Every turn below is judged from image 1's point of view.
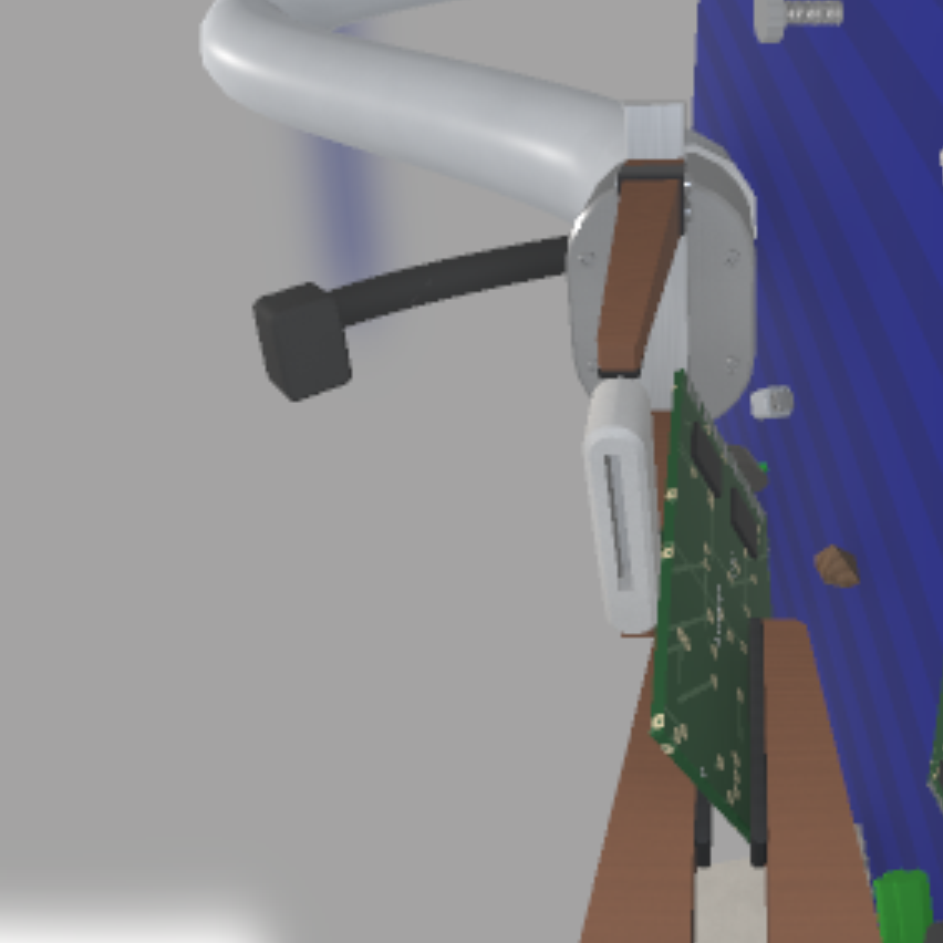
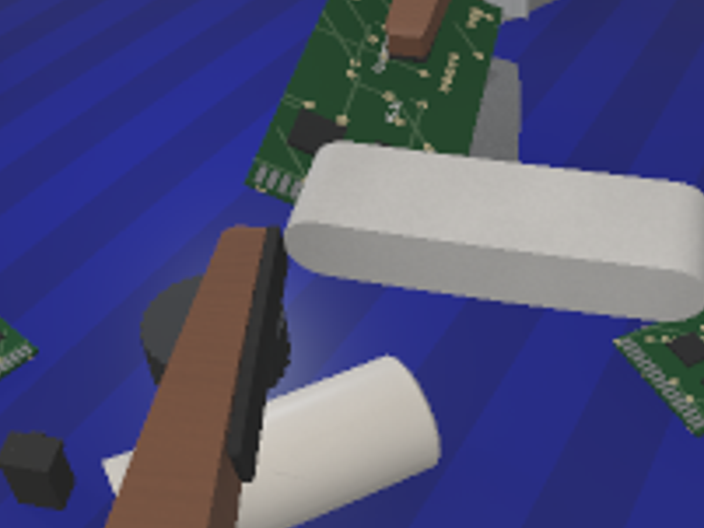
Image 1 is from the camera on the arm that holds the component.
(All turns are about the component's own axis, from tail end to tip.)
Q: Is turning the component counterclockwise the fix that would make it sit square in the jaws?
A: no
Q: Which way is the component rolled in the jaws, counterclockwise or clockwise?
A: counterclockwise
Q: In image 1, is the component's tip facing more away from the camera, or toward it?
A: away
